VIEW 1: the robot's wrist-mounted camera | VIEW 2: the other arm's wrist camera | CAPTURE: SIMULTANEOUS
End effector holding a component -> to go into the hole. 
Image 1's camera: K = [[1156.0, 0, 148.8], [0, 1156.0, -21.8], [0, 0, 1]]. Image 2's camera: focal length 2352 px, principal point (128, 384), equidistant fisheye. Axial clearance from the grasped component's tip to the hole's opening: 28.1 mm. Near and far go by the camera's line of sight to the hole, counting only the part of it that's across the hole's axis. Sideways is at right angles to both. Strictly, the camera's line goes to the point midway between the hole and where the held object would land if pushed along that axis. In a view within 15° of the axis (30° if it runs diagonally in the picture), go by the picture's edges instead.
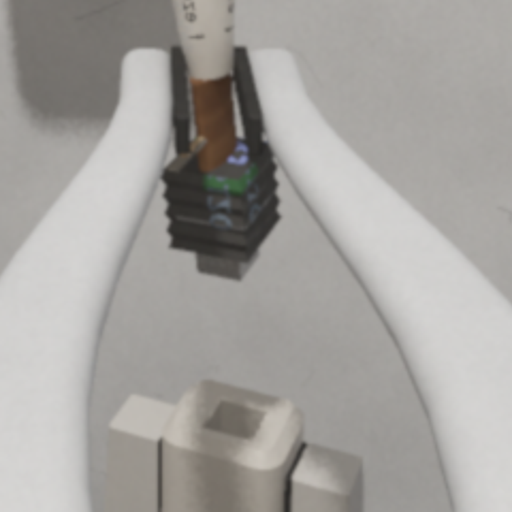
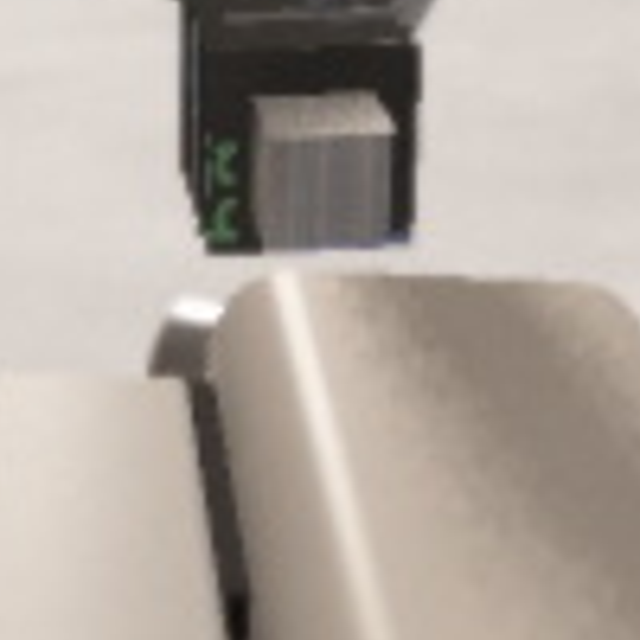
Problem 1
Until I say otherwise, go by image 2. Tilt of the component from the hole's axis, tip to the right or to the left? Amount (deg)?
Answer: Right, 2°
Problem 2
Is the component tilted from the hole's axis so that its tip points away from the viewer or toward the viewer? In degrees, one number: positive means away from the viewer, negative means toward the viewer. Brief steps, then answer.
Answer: Tip at (330, 192)
30 mm back along its center line: (250, 9)
If it were straight, that would be at (278, 45)
The difference has a component of 44.5 px toward the viewer
At about 13.57 px/mm, that's 44.5 / 13.57 = 3.3 mm
Its tail end leans asin(3.3 / 30) = 6° that way, so its tip points away from the viewer
Final answer: +6
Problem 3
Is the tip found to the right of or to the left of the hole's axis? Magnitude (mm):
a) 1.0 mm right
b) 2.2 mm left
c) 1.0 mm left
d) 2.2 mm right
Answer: c
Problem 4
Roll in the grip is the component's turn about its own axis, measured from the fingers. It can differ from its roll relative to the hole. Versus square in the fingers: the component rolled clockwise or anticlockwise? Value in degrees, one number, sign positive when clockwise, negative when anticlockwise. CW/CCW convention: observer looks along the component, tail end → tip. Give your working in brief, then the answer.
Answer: Across its tip, its midline runs from (267, 195) to (392, 189)
Square in the fingers, that would run from (275, 168) to (383, 216)
So it's rolled about 28° clockwise
Final answer: +28
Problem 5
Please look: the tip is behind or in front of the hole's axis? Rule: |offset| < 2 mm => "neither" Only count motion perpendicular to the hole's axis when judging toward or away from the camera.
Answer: neither
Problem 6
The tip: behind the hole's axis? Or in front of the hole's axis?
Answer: In front
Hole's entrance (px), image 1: (235, 418)
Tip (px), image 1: (228, 265)
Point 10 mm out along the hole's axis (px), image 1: (237, 365)
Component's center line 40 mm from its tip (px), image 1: (206, 27)
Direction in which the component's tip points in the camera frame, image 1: [0.10, 0.94, 0.32]
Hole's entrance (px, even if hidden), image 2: (429, 413)
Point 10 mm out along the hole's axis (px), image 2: (398, 329)
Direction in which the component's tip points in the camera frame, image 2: [0.11, 0.50, -0.86]
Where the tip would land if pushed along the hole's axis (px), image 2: (400, 396)
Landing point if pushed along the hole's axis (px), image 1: (225, 419)
